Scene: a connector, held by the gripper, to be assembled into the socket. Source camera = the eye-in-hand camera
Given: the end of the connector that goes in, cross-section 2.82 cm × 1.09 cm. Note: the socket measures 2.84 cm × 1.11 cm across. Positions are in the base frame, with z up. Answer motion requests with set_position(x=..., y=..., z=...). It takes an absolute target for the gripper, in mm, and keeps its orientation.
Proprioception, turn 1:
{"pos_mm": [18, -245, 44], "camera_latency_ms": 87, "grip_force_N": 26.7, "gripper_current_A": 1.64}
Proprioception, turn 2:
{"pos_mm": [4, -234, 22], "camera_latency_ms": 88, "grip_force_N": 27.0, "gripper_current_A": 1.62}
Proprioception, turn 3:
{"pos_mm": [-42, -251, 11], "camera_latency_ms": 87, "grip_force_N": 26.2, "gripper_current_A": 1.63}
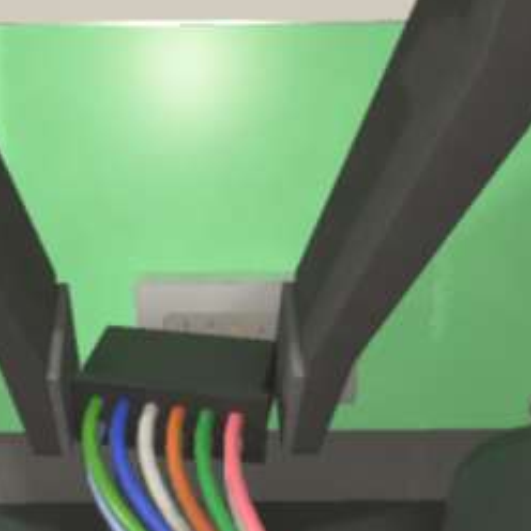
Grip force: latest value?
26.2 N

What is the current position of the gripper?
[-42, -251, 11]
